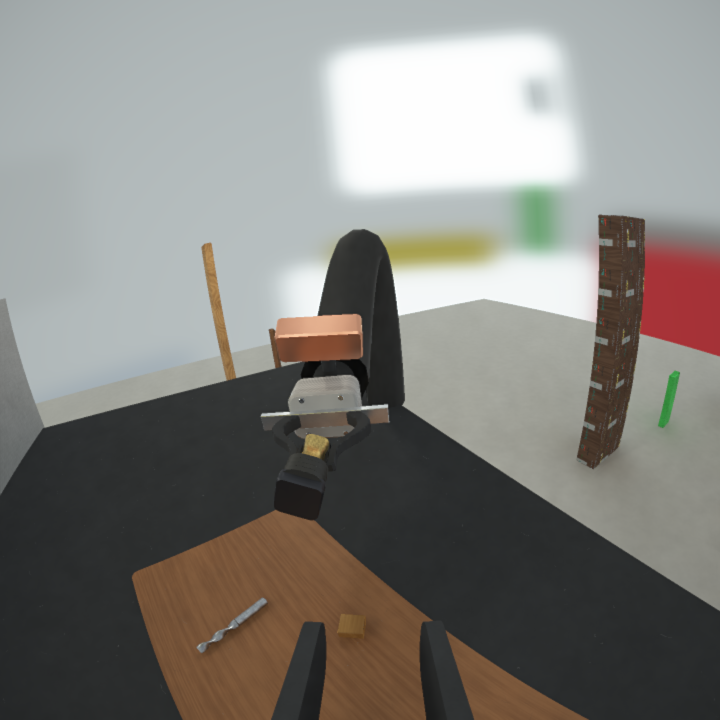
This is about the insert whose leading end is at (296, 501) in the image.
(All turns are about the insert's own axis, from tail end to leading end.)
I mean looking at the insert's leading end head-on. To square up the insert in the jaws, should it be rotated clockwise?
No
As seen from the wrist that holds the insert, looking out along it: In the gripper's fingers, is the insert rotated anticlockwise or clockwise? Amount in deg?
Anticlockwise, 19°
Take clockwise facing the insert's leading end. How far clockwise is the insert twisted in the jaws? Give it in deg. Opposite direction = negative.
+19
